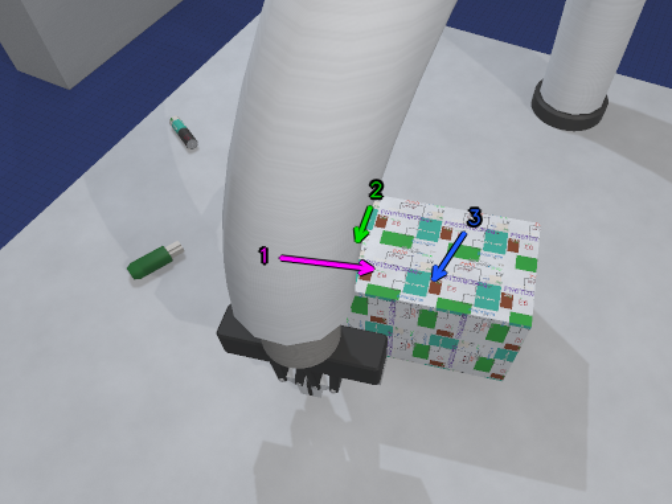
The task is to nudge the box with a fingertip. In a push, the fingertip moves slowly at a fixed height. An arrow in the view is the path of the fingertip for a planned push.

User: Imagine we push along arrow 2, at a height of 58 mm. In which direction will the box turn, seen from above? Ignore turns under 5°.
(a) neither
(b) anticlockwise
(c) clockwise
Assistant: b
